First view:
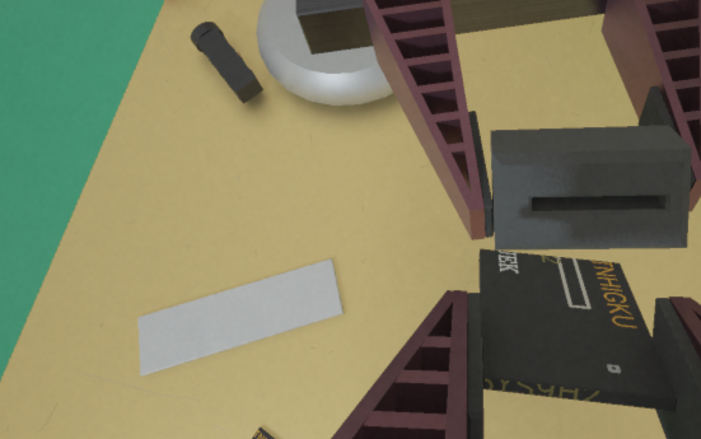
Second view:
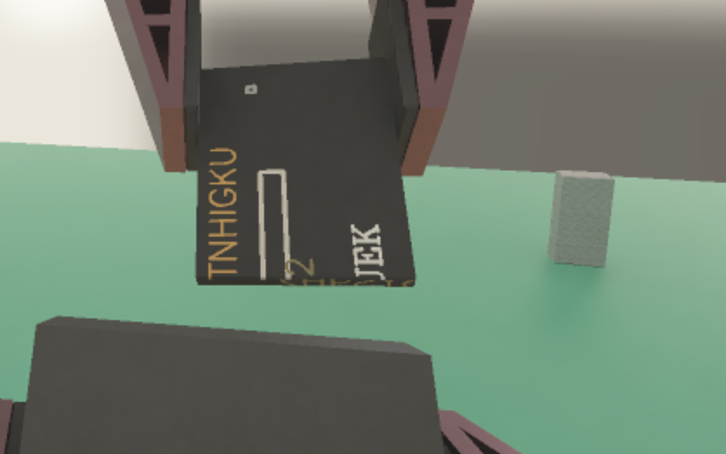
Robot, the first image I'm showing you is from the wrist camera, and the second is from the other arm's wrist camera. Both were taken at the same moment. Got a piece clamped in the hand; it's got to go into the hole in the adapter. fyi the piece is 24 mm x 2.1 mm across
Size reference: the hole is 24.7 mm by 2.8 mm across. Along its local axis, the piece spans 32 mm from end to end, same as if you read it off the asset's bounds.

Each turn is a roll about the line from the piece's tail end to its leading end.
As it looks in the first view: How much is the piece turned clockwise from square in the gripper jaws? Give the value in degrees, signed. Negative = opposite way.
5

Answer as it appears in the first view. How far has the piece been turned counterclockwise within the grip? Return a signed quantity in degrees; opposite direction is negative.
-5
